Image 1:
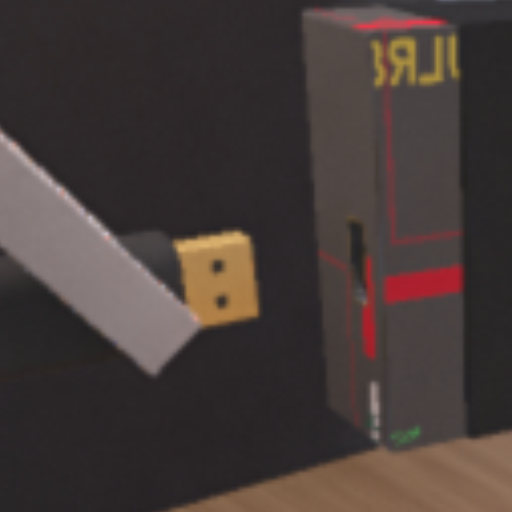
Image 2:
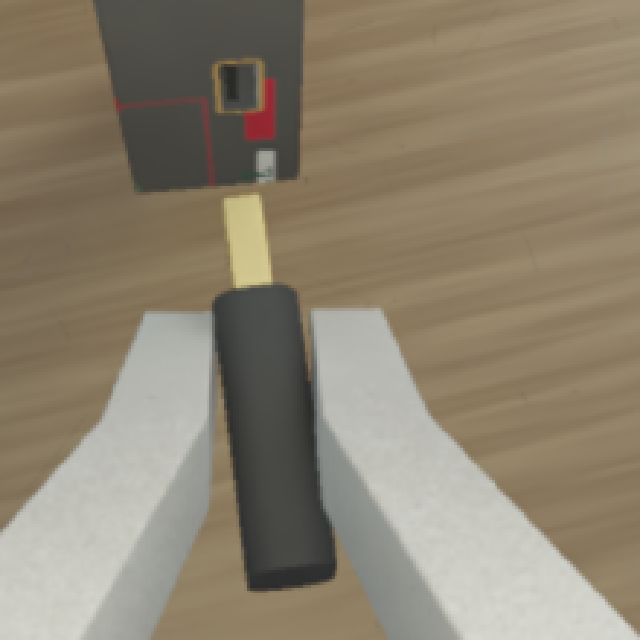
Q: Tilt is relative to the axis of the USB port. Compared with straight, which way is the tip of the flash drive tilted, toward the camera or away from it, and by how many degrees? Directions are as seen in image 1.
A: Away from the camera, 2°
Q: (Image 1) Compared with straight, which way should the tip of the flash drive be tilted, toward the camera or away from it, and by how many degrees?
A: Toward the camera, 2°
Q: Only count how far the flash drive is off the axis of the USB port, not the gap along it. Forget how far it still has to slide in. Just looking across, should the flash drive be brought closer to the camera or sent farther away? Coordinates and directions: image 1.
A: closer
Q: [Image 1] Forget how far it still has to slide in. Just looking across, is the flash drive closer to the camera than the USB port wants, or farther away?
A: farther away
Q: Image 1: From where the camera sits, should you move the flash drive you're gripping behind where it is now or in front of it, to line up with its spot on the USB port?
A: In front
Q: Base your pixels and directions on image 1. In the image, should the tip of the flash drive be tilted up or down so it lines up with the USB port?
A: down
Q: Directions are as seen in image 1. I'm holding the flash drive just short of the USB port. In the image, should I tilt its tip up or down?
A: Down
